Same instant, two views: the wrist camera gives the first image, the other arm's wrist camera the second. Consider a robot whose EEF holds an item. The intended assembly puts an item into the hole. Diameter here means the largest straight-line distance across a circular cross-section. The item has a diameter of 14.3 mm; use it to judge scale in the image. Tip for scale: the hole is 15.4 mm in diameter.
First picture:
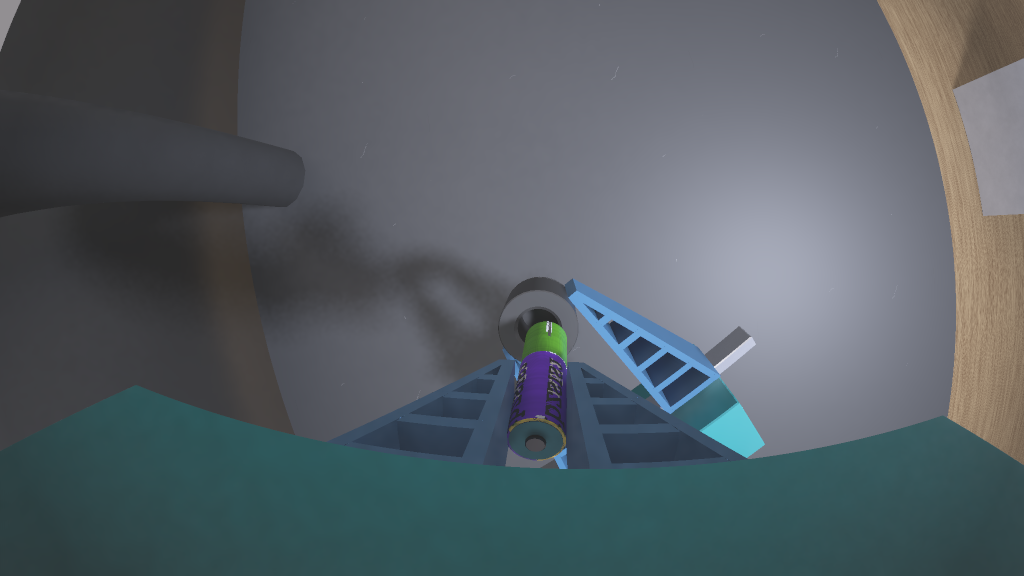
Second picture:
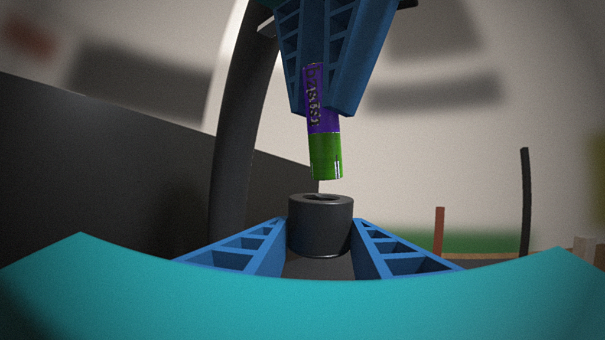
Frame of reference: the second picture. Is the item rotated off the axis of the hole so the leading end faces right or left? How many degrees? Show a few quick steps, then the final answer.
Leading end at [327, 177]
50 mm back along its center line: [317, 67]
If it were straight, that would be at [330, 70]
The difference has a component of 12.1 px left
At about 2.18 px/mm, that's 12.1 / 2.18 = 5.6 mm
Its back end leans asin(5.6 / 50) = 6° that way, so its leading end points right
=> Right, 6 degrees
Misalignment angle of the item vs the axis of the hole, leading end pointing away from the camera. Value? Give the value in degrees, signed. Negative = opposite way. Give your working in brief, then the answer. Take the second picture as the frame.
If it were straight, the item would be seen about 86° from end-on
It's seen about 81° from end-on
Its back end leans 86 - 81 = 5° towards the camera, so its leading end points away from the camera
=> 5
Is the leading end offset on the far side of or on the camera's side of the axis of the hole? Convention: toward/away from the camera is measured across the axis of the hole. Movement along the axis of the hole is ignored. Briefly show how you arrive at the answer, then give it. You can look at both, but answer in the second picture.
The second picture: leading end at [327, 177], hole at [321, 197]
The first picture: leading end at [546, 339], hole at [538, 329]
Let g be the gap along the axis, d the offset away from the second picture's camera, and s the offset to the right in the second picture
s ≈ 2.3 mm
In the second picture it looks 8.7 mm out along the axis: 0.99 g + 0.15 d = 8.7
In the first picture it looks 3.2 mm across the axis (right is positive): -0.72 d + 0.7 s = 3.2
Solving: g = 9.1 mm, d = -2.2 mm
=> Camera's side
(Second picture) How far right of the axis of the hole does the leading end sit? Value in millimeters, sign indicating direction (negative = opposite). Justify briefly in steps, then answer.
Leading end at [327, 177], hole at [321, 197]
Gap along the axis ≈ 9.2 mm
Pushed straight in, it lands at [326, 198]
Its miss has a component of 5.0 px right
Scale that way ≈ 2.21 px/mm
Offset = 5.0 / 2.21 = 2.3 mm
=> 2.3
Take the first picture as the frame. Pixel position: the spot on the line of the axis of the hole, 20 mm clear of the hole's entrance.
[535, 350]
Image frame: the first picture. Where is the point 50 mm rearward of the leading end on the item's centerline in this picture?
[535, 441]
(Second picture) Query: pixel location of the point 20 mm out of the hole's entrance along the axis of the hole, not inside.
[323, 153]
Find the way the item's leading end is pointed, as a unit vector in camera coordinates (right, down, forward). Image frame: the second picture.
[0.08, 0.99, 0.12]
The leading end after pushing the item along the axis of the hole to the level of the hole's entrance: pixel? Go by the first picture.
[546, 330]
